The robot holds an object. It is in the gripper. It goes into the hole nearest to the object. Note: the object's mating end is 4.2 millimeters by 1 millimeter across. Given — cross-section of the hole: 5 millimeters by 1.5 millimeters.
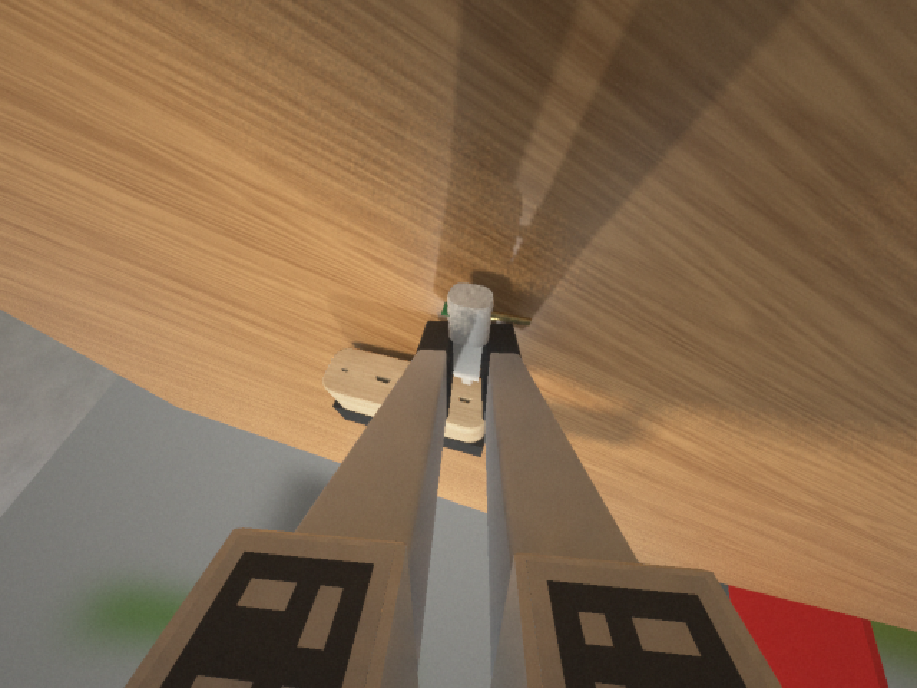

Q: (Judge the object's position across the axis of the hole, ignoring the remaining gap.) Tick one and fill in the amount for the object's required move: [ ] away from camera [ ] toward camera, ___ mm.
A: Toward camera, 3.2 mm
